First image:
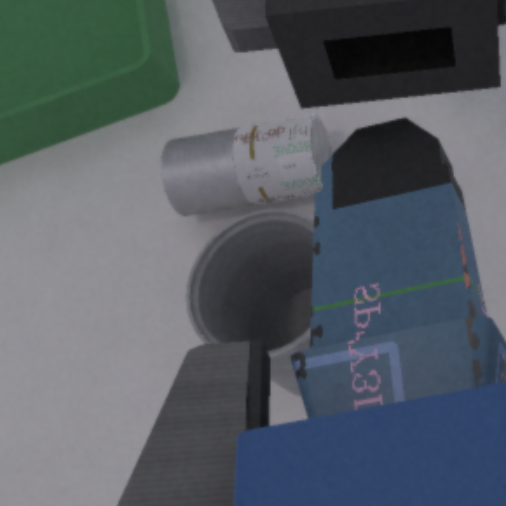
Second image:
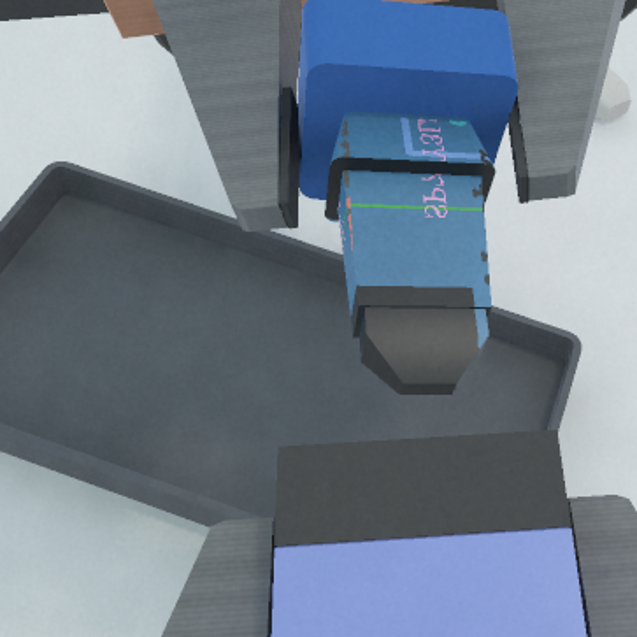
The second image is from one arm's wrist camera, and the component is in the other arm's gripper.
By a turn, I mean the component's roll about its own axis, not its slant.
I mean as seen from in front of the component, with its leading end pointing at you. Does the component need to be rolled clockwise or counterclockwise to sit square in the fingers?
Counterclockwise
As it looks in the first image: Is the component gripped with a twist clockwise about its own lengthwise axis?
No
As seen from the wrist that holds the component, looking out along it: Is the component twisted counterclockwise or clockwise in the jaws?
Counterclockwise
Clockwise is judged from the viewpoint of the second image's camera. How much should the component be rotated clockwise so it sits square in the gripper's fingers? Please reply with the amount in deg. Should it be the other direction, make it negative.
-15
